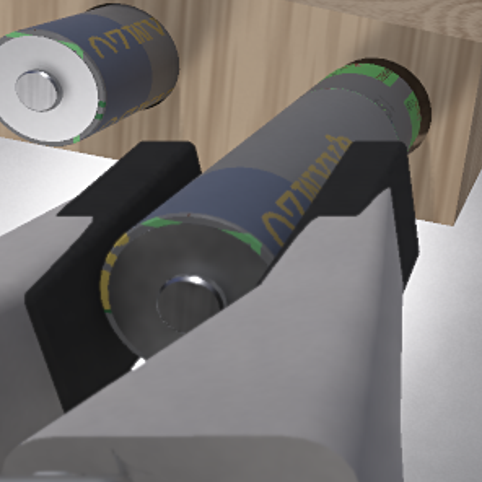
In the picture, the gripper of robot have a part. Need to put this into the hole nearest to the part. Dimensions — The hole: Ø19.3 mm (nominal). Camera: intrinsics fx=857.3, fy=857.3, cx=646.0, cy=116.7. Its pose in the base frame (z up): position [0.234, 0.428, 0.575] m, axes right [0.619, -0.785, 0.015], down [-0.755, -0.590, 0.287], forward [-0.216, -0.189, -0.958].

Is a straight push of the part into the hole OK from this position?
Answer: Not yet. Swing the part's tail end 2° to the left, pivoting on its leading end. Move the part 0.9 mm toward the bottom of the picture. Then guide it straight in.
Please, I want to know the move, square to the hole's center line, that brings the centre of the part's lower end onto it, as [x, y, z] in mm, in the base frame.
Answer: [-0.7, -0.6, 0.0]
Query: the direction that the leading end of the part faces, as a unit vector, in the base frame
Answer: [-0.02, 0.03, -1.00]
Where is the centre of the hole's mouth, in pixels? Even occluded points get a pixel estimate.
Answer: [377, 110]
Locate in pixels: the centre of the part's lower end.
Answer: [367, 114]
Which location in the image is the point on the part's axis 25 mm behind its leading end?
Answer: [321, 164]
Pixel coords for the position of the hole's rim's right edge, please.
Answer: [431, 110]
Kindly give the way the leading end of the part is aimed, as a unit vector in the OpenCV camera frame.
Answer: [-0.05, -0.28, 0.96]
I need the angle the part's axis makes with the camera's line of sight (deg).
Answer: 22
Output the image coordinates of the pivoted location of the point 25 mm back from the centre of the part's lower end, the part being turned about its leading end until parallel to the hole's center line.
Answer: [315, 164]
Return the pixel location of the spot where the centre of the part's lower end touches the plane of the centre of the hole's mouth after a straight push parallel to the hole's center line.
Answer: [376, 105]
